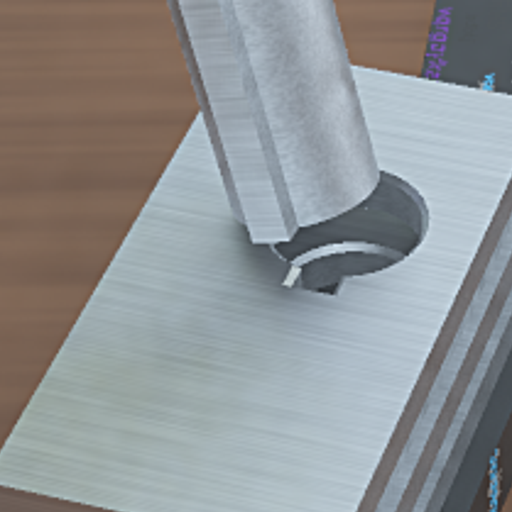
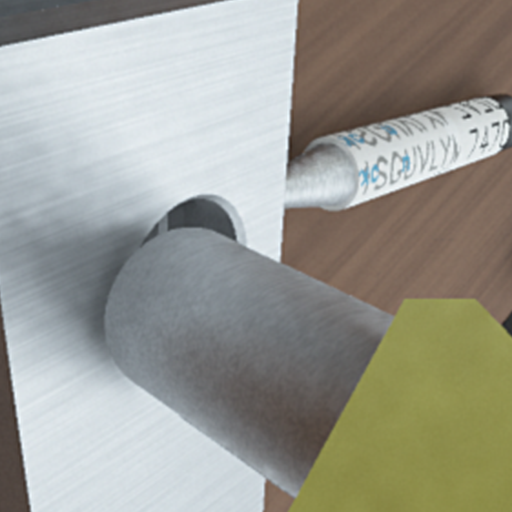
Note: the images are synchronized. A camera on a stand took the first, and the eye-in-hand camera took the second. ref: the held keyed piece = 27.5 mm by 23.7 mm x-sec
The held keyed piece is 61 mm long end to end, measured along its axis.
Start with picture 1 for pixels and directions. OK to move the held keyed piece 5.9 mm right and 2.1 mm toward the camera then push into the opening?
Not yet. Tilt the held keyed piece's back end 11° right and 14° toward the camera, pivoting on its tip. Then make that move, and guide it straight in.
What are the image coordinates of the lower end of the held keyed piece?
[305, 191]
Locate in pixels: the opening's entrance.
[345, 220]
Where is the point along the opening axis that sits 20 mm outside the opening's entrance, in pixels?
[338, 118]
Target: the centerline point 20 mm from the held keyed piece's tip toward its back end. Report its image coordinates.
[271, 73]
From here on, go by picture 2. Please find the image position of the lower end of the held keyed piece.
[183, 312]
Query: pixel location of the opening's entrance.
[189, 283]
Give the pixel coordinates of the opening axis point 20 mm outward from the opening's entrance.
[301, 336]
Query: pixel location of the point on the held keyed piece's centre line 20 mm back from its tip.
[271, 364]
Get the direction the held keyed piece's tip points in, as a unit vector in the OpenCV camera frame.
[-0.68, -0.42, 0.60]
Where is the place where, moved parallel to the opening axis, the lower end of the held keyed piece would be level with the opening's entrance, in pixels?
[158, 300]
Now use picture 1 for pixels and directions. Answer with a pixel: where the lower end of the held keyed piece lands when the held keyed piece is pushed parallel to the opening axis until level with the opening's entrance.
[307, 213]
